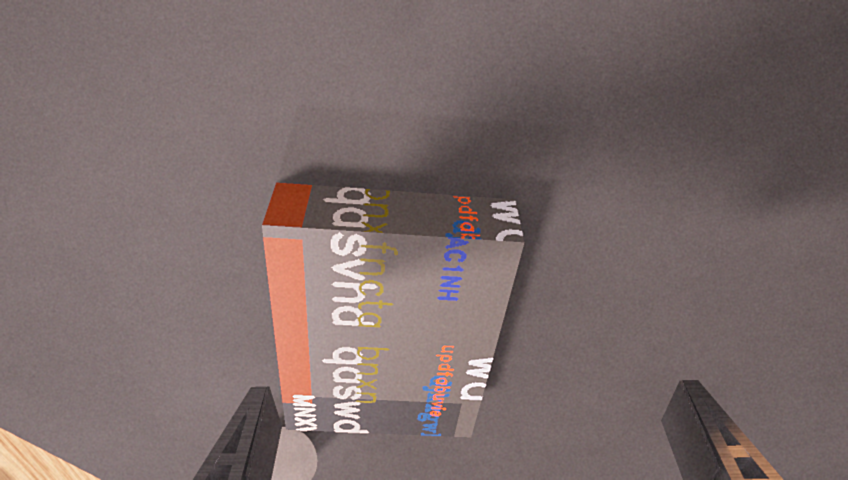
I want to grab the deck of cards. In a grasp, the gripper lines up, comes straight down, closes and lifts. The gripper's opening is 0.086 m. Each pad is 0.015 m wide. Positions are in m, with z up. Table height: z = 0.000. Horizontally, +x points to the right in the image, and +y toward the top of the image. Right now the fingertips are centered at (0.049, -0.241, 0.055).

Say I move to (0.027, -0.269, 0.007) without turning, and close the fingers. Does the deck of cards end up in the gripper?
Yes.
